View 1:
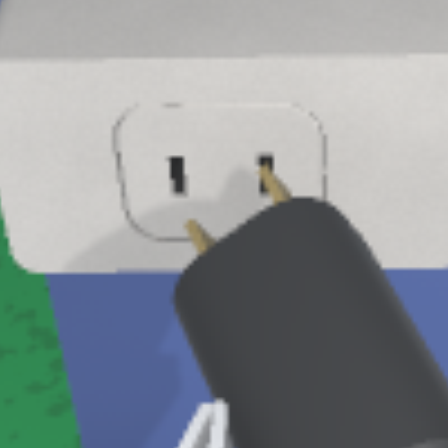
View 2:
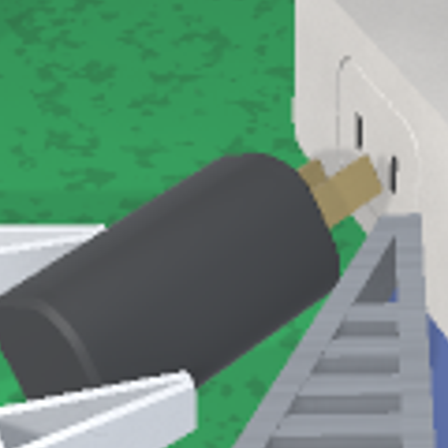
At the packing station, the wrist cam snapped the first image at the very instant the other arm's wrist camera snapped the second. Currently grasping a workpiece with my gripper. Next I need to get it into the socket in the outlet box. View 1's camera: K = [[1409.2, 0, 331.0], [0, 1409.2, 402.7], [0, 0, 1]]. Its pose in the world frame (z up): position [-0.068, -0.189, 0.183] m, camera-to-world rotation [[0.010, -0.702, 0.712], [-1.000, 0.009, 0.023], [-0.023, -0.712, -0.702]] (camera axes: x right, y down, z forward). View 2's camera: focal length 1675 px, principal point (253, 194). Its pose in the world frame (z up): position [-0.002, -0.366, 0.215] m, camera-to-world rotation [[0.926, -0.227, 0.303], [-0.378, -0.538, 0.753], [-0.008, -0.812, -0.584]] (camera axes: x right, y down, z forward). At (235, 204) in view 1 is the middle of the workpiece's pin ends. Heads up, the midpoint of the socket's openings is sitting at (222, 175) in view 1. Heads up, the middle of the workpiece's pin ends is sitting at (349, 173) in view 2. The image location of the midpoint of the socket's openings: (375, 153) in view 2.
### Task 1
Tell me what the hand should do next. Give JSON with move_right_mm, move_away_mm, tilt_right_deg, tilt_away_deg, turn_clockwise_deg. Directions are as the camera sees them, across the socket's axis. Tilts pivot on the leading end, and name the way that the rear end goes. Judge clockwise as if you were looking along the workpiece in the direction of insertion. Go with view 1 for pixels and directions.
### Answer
{"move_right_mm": -2.3, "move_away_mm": -0.7, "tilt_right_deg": -22, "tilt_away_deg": -1, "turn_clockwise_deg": 29}
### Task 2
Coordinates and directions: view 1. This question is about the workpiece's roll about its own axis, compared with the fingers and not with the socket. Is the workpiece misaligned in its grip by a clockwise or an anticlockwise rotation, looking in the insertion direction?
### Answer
Anticlockwise
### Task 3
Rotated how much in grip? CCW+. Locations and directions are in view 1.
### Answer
+28°
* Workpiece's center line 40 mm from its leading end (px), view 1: (337, 405)
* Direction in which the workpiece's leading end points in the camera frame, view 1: [-0.36, -0.70, 0.61]
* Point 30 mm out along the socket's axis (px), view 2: (199, 195)
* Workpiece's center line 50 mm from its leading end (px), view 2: (106, 336)
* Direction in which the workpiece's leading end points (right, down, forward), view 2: [0.72, -0.47, 0.51]
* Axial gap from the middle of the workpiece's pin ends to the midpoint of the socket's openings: 5.6 mm
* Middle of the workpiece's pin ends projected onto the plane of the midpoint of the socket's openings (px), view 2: (381, 165)
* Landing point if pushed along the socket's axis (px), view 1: (237, 181)
